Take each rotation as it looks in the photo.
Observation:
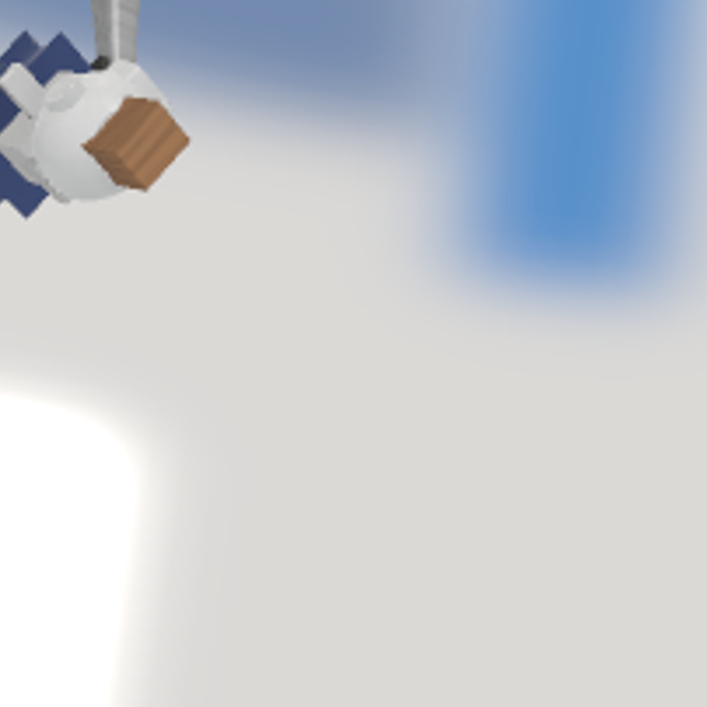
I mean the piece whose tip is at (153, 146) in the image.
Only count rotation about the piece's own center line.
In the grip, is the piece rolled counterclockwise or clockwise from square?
clockwise
